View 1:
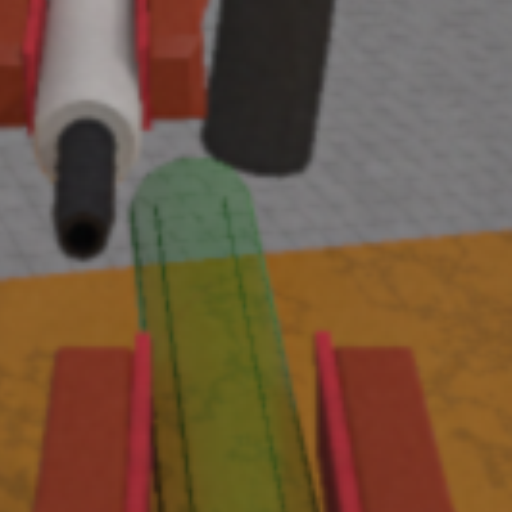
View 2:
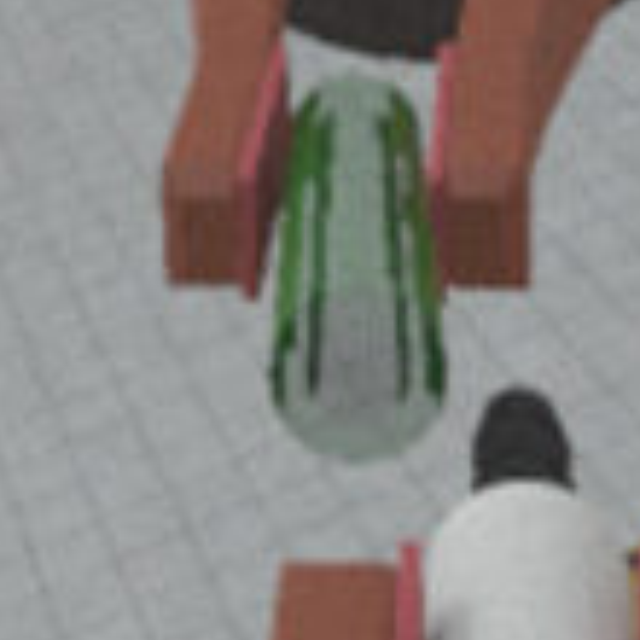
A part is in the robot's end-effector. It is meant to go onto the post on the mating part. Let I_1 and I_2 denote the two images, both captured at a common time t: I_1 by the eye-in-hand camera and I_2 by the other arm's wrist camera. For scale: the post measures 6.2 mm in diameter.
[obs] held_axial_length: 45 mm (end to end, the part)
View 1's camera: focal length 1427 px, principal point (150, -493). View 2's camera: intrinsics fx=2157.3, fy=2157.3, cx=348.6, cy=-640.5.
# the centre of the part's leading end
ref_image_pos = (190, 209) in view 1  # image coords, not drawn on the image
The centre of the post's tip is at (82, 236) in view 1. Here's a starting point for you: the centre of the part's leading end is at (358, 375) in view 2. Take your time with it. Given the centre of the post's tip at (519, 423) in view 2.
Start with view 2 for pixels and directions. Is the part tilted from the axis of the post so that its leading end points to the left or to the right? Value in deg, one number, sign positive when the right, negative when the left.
3.0
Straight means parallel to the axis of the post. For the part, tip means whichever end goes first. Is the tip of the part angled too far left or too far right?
Too far right
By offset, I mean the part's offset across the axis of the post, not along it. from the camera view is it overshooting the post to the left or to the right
to the left
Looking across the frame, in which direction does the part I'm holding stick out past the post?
To the left.
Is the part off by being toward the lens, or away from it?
Toward the lens, 2 mm.
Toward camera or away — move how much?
2 mm away from the camera.
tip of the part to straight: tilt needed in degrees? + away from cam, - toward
+5.4°
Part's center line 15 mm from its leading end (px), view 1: (209, 334)
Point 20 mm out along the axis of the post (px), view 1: (75, 393)
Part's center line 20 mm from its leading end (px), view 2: (356, 254)
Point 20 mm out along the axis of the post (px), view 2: (512, 270)
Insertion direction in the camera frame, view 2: [-0.05, 0.06, -1.00]
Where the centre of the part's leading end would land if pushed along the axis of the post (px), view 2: (358, 381)
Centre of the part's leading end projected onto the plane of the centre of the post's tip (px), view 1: (190, 205)
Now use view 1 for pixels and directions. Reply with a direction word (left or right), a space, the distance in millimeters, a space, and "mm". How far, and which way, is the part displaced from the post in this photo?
right 10 mm
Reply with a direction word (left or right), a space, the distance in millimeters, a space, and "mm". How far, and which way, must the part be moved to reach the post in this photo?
left 10 mm
